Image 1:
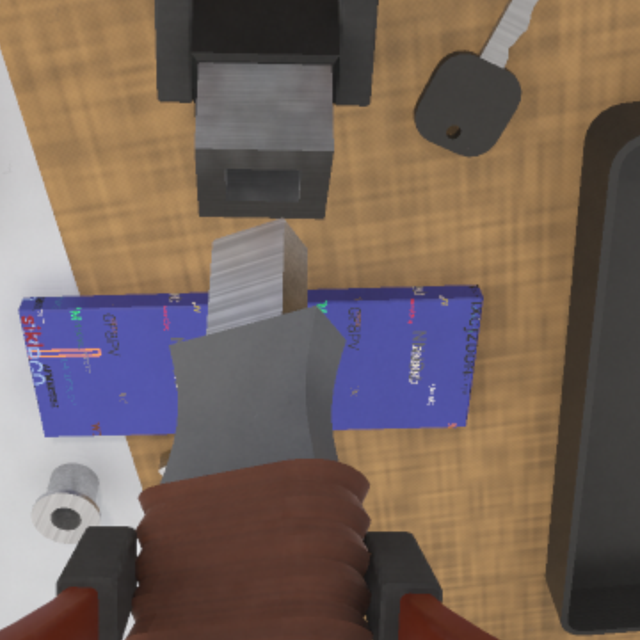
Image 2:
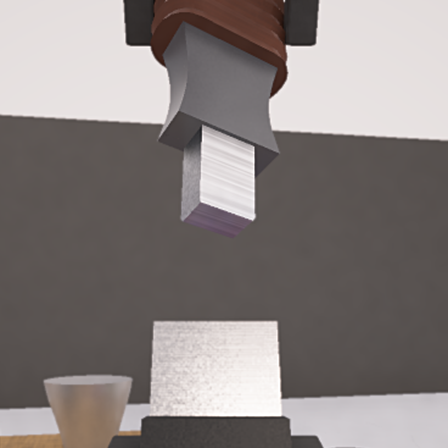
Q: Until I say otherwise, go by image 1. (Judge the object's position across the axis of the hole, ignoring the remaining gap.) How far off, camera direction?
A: 14.6 mm too close to the camera.
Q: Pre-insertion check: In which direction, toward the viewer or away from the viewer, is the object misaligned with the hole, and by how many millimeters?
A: Toward the viewer, 14.6 mm
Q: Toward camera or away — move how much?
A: 14.6 mm away from the camera.
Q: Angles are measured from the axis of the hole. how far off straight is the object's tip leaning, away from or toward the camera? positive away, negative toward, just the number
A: +3°
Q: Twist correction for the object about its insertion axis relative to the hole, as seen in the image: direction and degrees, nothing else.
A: clockwise 30°
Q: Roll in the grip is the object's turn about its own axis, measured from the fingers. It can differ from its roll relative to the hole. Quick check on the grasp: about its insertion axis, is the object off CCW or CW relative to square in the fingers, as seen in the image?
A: CCW
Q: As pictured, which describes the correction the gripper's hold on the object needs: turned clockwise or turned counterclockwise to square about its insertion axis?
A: It needs to be turned clockwise.
